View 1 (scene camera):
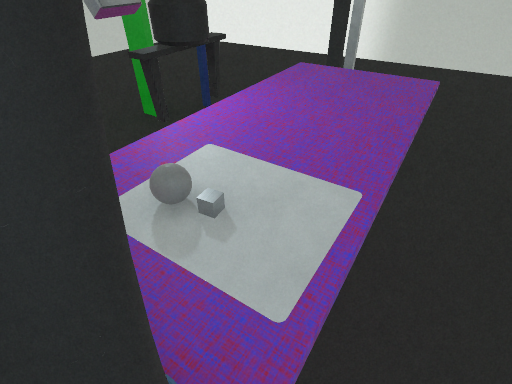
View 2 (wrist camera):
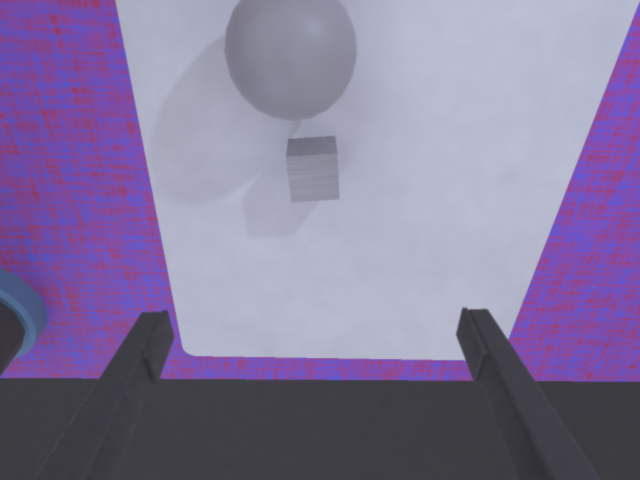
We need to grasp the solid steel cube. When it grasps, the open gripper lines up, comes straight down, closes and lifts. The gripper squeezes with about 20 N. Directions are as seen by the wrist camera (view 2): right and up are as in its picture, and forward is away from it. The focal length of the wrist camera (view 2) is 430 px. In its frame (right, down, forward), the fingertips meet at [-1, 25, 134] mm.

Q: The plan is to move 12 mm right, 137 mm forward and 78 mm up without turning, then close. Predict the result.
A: It's held firmly, and lifts cleanly.

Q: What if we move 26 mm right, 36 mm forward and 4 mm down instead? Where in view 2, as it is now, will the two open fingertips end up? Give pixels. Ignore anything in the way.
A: [269, 315] and [494, 313]

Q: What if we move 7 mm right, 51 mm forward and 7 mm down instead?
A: [229, 317] and [437, 315]

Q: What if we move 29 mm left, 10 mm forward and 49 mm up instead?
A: [94, 171] and [362, 169]

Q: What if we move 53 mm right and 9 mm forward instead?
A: [341, 318] and [609, 315]

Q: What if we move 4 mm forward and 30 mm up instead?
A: [176, 226] and [454, 224]

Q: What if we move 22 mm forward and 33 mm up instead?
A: [192, 220] and [439, 218]
